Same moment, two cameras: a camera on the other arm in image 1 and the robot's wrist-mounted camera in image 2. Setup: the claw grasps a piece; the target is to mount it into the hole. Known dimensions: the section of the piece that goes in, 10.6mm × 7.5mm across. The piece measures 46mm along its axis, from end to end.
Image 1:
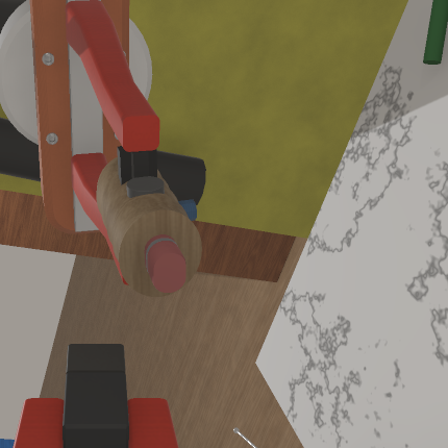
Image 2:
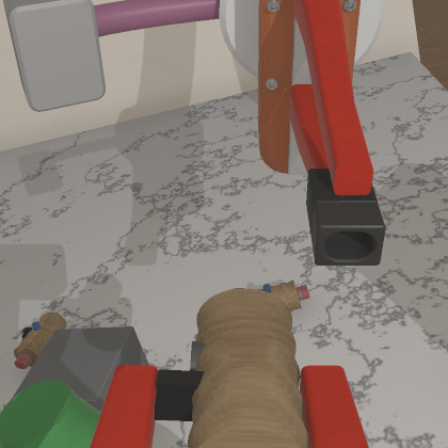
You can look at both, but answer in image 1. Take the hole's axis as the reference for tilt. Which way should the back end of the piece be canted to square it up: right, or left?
It should be canted right.

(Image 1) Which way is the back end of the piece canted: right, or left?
It's canted left.

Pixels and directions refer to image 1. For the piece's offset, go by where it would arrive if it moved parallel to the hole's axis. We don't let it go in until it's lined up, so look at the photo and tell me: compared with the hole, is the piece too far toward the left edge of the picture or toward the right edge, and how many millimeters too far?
Toward the right edge, 18.4 mm

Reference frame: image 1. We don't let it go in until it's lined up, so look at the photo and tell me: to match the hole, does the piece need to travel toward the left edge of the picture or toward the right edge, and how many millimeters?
Toward the left edge, 18.4 mm

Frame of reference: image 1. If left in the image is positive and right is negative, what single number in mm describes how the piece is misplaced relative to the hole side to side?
-18.4 mm

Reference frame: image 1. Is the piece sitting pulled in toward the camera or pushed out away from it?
Pulled in toward the camera, 23.6 mm.
